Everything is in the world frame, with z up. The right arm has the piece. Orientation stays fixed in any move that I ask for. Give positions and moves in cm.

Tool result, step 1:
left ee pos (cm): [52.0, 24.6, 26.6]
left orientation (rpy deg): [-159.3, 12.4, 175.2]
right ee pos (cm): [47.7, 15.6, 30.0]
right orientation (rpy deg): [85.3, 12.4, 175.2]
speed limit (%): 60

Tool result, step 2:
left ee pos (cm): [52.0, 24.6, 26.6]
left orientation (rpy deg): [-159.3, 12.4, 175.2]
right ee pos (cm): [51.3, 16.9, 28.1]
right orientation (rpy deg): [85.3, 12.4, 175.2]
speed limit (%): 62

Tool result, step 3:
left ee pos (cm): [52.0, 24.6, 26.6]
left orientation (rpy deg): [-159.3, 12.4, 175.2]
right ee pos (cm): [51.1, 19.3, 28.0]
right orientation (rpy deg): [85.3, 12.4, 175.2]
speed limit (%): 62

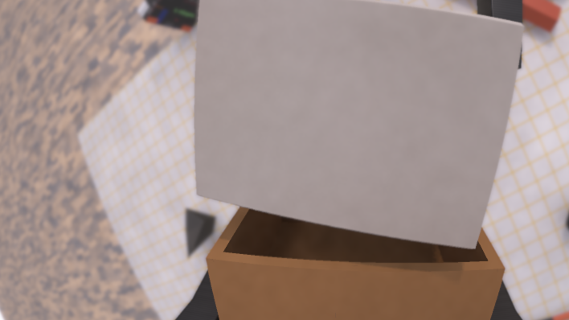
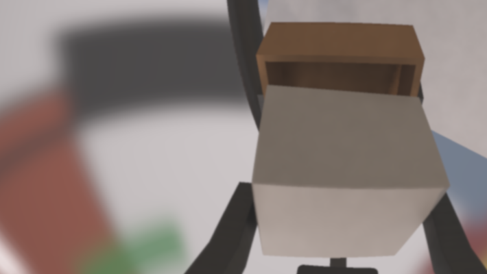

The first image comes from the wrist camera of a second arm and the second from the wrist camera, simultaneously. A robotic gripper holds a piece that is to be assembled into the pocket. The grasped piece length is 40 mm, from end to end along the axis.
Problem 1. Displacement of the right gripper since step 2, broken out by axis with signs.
[-0.2, 2.4, -0.1]

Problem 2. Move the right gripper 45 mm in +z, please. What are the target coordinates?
[51.1, 19.3, 32.5]
